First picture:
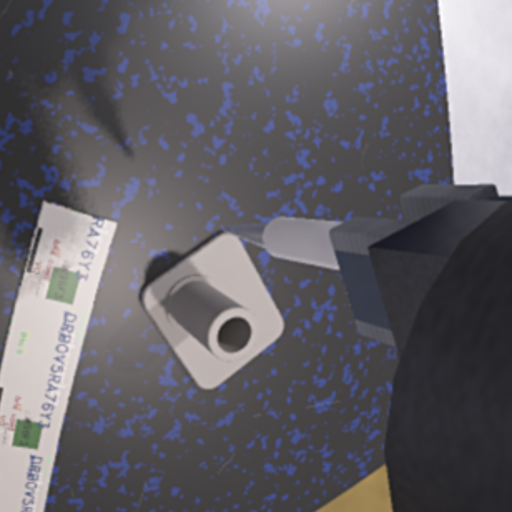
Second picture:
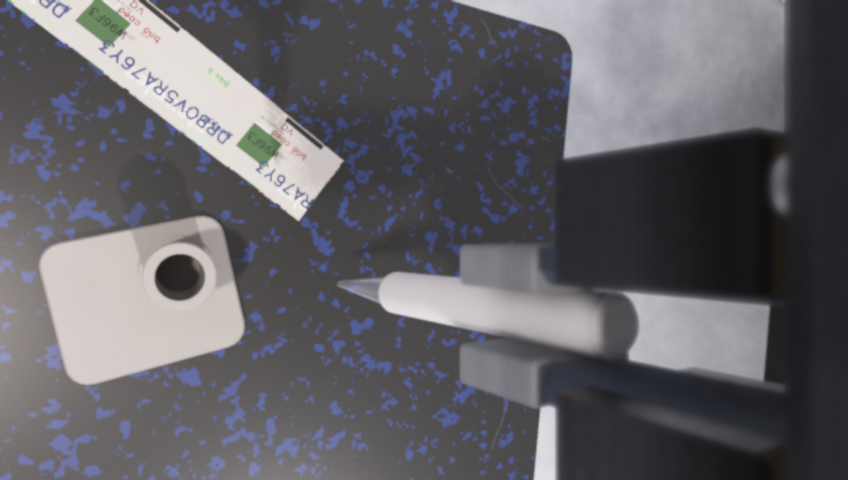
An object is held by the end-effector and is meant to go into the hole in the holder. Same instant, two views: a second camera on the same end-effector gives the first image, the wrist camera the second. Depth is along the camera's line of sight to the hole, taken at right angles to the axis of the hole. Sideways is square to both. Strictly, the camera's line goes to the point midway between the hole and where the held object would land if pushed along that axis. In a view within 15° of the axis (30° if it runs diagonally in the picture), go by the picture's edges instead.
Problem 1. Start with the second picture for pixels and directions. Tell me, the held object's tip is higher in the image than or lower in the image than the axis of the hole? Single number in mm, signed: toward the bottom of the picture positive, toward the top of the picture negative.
+2.0
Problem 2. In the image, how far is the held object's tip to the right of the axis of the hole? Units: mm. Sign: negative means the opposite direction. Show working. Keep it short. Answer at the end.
Tip at (339, 283), hole at (180, 277)
Gap along the axis ≈ 14.7 mm
Pushed straight in, it lands at (326, 280)
Its miss has a component of 146.5 px to the right
Scale that way ≈ 3.45 px/mm
Offset = 146.5 / 3.45 = 42.5 mm
So: +42.5
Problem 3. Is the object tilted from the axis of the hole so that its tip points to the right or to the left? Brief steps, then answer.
Tip at (339, 283)
50 mm back along its center line: (431, 297)
If it were straight, that would be at (401, 299)
The difference has a component of 31.5 px to the right
At about 4.28 px/mm, that's 31.5 / 4.28 = 7.4 mm
Its rear end leans asin(7.4 / 50) = 9° that way, so its tip points to the left
So: Left
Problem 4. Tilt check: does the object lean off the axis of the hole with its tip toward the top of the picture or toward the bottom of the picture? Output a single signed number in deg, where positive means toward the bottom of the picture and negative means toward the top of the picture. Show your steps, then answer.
Tip at (339, 283)
50 mm back along its center line: (431, 297)
If it were straight, that would be at (401, 299)
The difference has a component of 0.1 px toward the top of the picture
At about 4.62 px/mm, that's 0.1 / 4.62 = 0.0 mm
Its rear end leans asin(0.0 / 50) = 0° that way
So: 0
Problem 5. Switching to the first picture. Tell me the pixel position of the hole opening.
(234, 335)
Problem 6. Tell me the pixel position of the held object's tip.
(225, 229)
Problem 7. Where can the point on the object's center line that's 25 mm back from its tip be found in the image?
(263, 234)
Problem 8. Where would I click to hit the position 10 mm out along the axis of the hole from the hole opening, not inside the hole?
(248, 345)
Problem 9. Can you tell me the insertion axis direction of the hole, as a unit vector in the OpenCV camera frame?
[-0.56, -0.14, 0.82]
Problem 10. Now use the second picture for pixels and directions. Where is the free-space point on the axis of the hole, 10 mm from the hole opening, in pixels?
(180, 279)
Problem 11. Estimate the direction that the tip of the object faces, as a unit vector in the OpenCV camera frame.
[-0.52, 0.00, 0.85]
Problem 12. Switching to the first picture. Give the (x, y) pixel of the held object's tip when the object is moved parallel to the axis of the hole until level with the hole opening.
(205, 219)
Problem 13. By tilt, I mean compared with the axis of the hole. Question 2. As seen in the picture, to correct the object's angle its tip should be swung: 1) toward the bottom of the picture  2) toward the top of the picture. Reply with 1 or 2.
2
